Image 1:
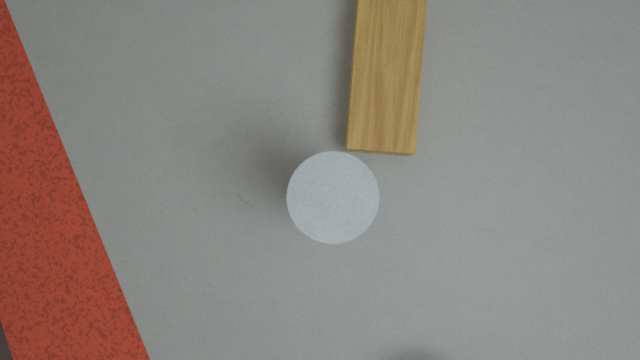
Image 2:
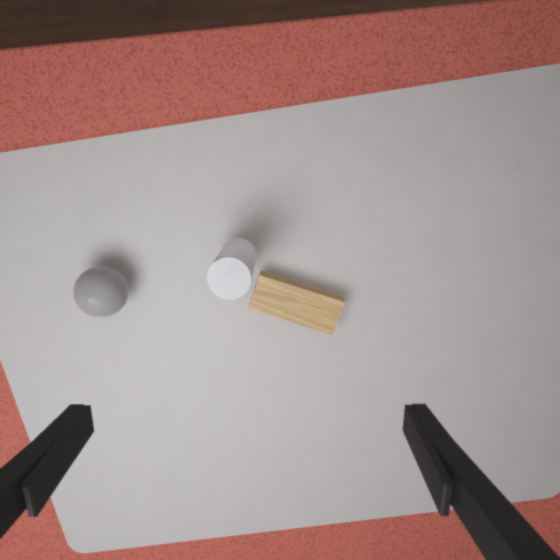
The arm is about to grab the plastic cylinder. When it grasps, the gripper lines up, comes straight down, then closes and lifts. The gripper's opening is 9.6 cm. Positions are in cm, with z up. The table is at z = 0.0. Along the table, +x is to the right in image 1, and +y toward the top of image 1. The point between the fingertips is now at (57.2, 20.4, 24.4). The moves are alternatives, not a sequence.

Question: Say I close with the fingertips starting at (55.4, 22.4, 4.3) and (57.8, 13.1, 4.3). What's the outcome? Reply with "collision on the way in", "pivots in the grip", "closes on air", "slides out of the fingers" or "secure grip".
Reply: slides out of the fingers

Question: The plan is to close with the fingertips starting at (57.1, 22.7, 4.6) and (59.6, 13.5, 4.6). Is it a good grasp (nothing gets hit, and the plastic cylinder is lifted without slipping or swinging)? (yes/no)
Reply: yes

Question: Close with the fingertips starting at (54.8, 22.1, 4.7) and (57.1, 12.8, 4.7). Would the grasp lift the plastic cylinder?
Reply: No

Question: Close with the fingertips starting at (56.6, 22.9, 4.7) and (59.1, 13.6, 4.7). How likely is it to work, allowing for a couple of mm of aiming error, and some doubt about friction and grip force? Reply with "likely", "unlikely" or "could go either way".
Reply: likely

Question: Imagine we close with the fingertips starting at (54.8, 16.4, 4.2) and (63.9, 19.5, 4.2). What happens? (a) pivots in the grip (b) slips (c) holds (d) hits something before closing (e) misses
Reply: c

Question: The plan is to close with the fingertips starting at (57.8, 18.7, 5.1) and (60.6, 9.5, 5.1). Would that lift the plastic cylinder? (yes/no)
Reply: no

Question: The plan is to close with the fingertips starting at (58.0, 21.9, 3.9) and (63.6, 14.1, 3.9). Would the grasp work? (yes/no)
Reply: no

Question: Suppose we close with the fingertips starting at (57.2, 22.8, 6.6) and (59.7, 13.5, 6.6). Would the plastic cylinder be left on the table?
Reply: No.

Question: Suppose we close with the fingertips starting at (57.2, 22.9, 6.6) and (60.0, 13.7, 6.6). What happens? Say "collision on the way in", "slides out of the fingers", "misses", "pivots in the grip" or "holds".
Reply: holds

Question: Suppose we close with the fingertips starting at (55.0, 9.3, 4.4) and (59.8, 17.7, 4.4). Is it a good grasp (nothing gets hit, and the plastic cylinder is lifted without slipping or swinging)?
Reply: No.
